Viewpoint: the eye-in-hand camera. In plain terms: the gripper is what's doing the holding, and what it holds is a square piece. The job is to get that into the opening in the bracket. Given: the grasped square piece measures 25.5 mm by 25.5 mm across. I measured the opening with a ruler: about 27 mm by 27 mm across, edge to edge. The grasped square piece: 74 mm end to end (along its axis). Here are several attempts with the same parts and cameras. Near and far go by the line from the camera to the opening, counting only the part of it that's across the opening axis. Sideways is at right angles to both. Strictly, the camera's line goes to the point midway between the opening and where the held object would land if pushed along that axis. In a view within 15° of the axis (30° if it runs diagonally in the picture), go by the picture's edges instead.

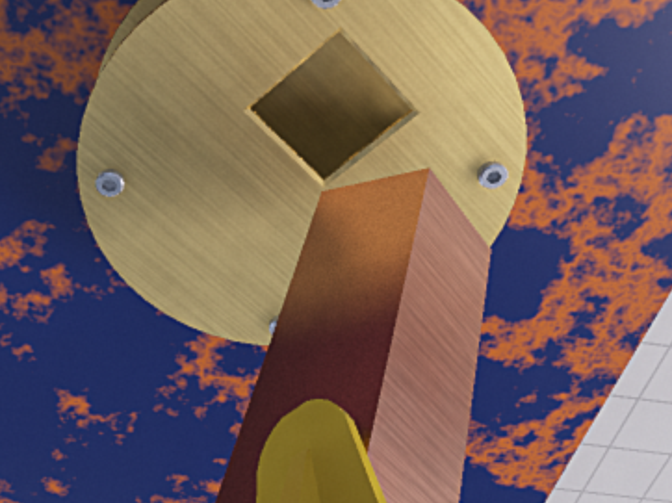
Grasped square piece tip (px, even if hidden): (405, 215)

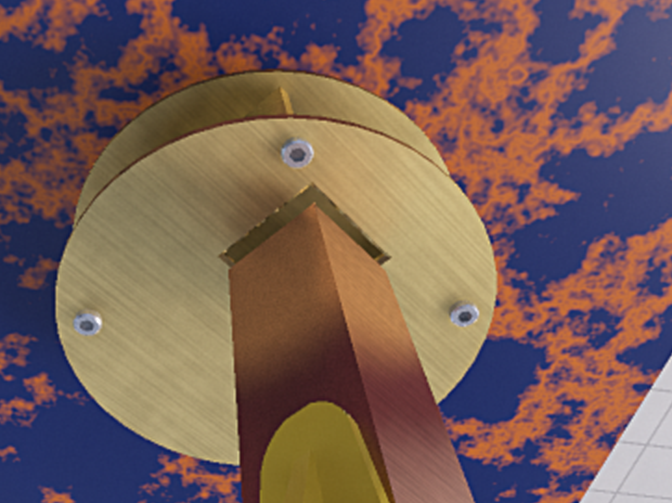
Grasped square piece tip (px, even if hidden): (306, 267)

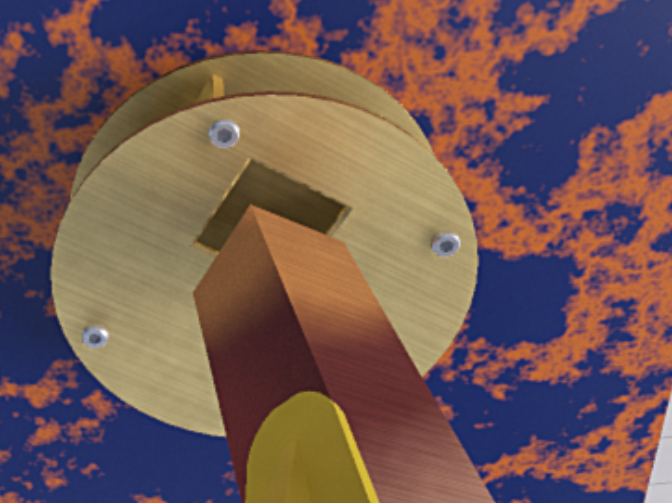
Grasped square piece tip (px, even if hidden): (267, 264)
